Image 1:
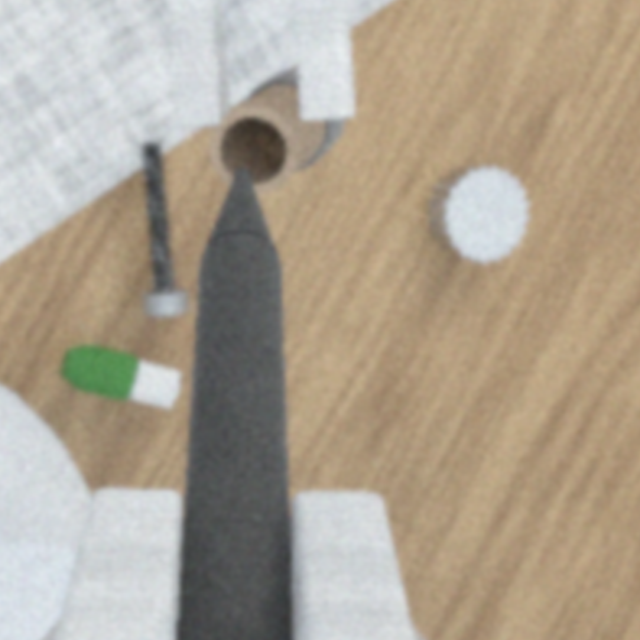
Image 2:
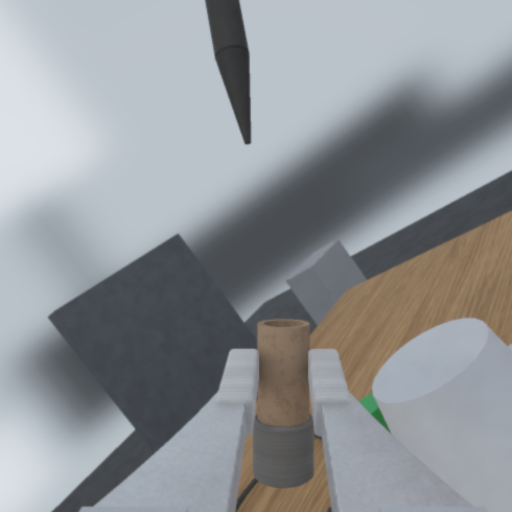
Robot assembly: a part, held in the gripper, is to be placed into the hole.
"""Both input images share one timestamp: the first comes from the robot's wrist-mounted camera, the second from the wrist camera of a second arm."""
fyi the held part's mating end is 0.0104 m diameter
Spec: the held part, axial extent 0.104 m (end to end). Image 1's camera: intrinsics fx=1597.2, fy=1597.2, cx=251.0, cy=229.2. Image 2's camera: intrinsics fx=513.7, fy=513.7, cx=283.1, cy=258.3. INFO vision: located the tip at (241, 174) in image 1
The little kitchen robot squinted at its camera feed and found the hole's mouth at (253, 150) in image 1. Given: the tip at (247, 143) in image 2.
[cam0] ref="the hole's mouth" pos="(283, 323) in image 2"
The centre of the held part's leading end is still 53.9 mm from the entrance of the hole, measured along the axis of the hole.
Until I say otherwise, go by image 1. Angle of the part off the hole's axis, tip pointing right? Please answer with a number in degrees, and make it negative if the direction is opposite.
-12
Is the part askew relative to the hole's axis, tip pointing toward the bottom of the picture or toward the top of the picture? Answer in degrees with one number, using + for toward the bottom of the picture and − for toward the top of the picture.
-14
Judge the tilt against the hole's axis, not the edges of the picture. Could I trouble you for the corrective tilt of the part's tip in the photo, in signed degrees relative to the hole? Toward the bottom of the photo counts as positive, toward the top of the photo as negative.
+14°
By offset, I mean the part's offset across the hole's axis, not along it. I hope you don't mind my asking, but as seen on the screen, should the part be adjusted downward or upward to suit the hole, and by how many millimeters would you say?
Downward, 6.0 mm
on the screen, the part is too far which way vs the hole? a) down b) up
b
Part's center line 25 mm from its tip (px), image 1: (240, 254)
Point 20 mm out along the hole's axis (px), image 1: (228, 170)
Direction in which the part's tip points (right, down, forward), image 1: [0.00, -0.45, 0.89]
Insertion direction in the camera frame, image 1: [0.21, -0.21, 0.95]
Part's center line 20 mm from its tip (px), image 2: (237, 82)
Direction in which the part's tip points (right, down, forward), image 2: [0.18, 0.96, -0.21]
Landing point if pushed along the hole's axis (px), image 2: (248, 326)
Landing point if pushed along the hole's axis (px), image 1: (308, 119)
